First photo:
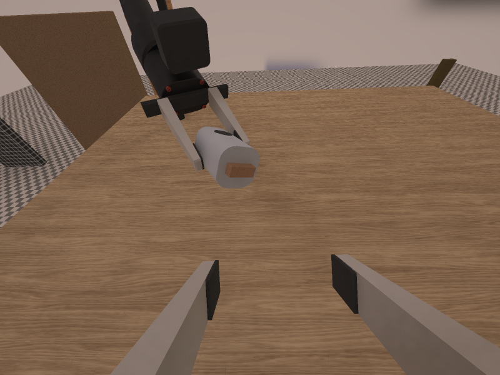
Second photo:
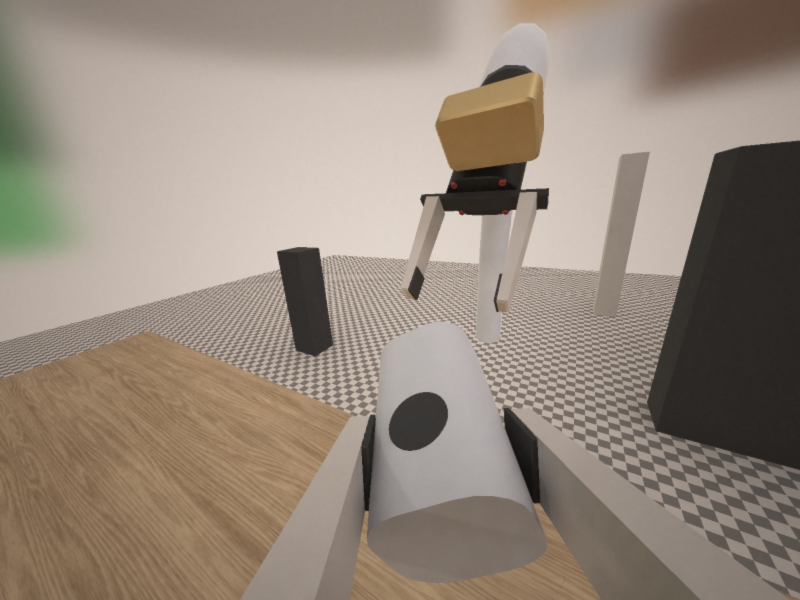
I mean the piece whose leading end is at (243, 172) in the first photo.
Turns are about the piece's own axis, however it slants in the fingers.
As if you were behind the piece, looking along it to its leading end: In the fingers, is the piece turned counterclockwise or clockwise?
Counterclockwise
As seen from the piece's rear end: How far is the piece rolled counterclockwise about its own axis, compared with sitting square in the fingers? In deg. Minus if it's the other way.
24
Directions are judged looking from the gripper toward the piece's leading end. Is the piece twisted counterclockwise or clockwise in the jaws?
Counterclockwise
